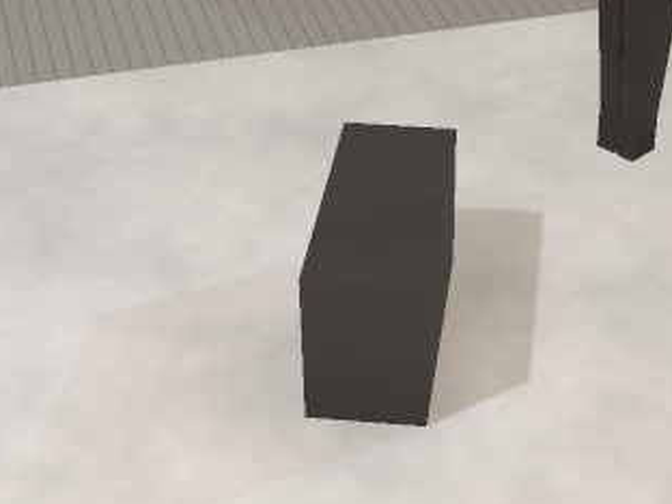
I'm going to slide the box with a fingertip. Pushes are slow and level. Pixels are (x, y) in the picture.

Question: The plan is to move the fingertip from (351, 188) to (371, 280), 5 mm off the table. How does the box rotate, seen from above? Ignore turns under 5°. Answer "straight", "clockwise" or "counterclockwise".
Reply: straight
